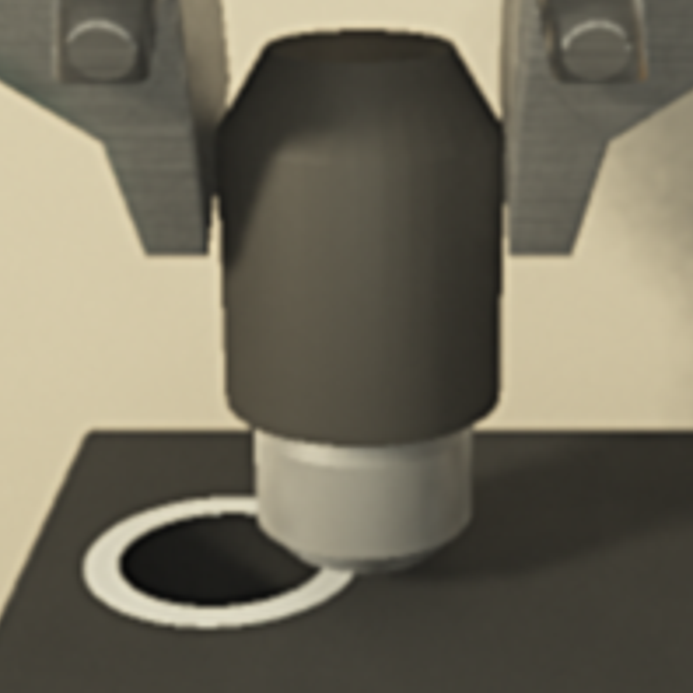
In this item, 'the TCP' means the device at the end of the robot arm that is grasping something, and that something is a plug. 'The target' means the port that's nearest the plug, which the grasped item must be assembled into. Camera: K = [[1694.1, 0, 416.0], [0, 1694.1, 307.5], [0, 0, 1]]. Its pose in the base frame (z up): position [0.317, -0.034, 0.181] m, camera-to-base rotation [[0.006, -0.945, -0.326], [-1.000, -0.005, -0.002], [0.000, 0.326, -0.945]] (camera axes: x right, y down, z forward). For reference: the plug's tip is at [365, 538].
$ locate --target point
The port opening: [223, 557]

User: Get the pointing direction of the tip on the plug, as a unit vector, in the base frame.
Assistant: [-1.00, -0.01, 0.00]
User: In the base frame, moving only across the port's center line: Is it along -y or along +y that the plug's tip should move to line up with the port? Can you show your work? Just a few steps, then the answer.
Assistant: Move right ≈ -12.8 mm, along [0.01, -1.00, -0.08]
Move farther from the camera ≈ 3.6 mm, along [0.00, 0.08, -1.00]
y: -12.8 × -1.0 + 3.6 × 0.08 = 13.1 mm
=> +y
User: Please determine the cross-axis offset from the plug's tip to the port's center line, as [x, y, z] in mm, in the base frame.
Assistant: [-0.1, 13.1, -2.5]
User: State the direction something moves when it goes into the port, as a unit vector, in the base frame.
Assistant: [-1.00, -0.01, 0.00]
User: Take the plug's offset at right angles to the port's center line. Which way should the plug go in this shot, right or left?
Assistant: It should go left.
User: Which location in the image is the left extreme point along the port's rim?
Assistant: [117, 561]
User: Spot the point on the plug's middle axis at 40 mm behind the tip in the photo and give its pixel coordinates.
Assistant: [360, 95]
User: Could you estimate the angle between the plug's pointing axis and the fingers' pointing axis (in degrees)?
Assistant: 27°
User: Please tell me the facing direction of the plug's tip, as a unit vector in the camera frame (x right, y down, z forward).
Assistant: [0.00, 0.95, 0.33]
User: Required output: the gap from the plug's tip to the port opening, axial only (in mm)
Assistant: 3.2 mm
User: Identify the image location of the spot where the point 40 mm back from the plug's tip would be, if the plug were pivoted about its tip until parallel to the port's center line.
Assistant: [360, 95]
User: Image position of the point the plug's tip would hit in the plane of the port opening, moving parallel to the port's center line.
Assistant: [365, 570]
